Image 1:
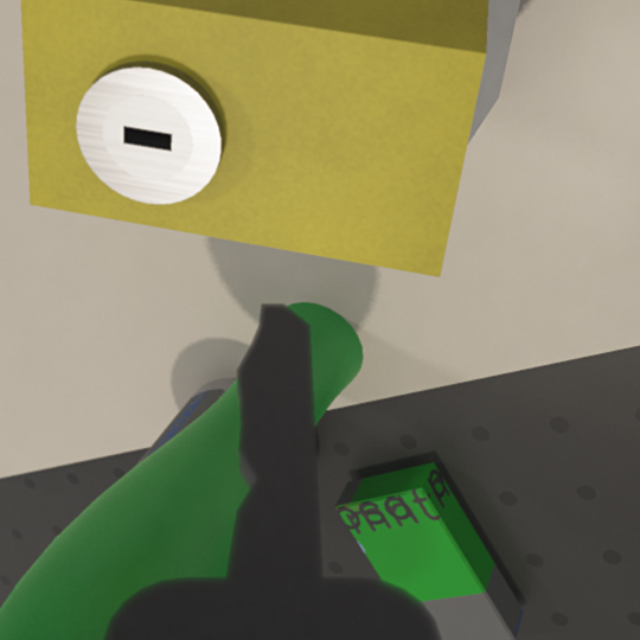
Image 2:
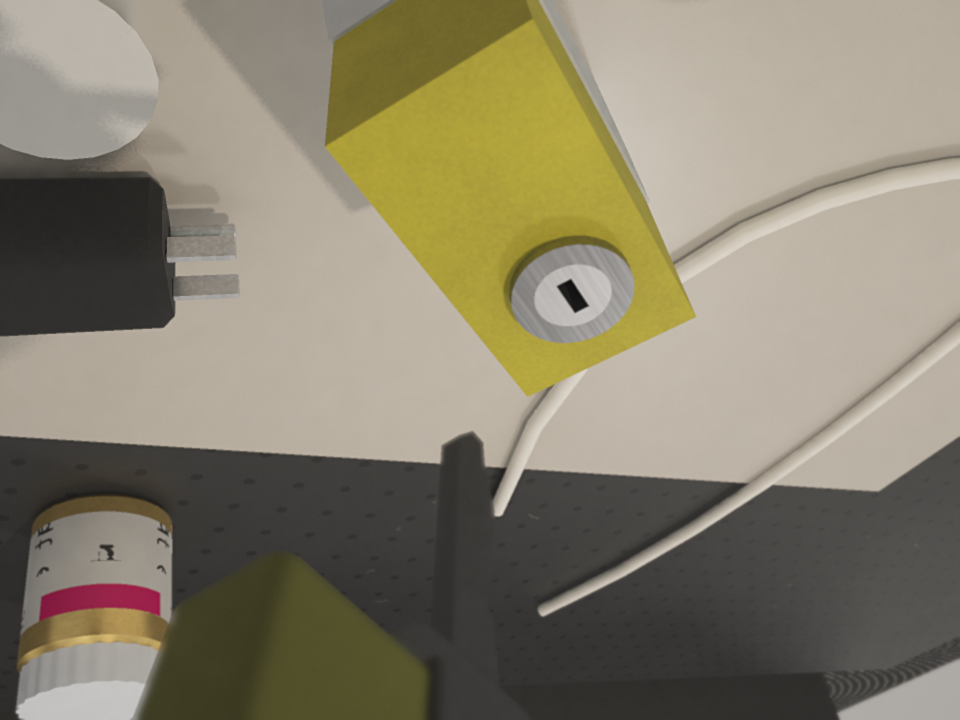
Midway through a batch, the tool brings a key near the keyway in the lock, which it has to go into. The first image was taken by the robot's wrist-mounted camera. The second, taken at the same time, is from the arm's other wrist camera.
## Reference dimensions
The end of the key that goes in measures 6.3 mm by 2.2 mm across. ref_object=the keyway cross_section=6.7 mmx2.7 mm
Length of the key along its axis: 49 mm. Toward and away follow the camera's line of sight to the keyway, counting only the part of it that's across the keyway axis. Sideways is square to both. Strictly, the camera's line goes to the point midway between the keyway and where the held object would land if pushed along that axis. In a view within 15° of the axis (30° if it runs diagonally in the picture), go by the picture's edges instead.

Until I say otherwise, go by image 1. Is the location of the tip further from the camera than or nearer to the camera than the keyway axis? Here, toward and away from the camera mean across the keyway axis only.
Nearer

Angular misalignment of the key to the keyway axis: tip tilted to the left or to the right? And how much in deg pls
10.6° left

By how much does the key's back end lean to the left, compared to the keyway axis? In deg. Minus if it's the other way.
-10.6

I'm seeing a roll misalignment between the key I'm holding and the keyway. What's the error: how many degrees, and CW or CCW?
4.8° CCW

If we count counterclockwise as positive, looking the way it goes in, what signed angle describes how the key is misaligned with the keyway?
4.8°
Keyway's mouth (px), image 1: (147, 138)
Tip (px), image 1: (272, 314)
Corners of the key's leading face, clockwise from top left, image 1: (261, 303), (283, 303), (283, 324), (261, 324)
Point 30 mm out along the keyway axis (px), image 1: (64, 258)
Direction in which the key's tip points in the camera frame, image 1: [0.00, -0.54, 0.84]
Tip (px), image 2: (469, 441)
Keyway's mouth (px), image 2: (572, 296)
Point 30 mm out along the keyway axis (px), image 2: (611, 436)
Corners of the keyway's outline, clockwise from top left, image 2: (555, 285), (571, 278), (589, 306), (574, 313)
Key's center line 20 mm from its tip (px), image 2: (466, 587)
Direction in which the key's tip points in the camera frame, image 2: [0.00, -0.54, 0.84]
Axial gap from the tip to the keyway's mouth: 44.7 mm
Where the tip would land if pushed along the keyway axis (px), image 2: (443, 209)
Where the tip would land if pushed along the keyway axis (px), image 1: (341, 108)
